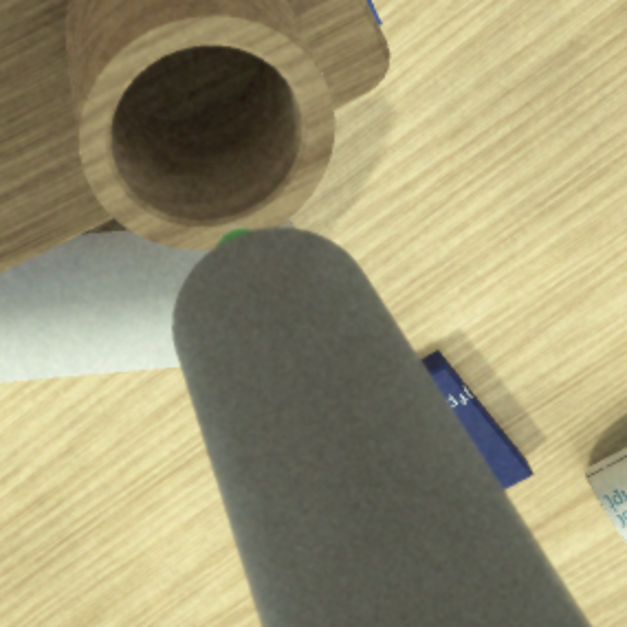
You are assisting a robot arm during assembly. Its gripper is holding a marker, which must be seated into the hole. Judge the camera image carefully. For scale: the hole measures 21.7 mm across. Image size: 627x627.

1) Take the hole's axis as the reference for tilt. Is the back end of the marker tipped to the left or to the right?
right
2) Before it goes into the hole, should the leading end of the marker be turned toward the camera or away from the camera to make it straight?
toward
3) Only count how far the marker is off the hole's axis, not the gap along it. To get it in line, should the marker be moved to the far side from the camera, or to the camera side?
To the camera side, 3.0 mm.
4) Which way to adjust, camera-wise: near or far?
Near.
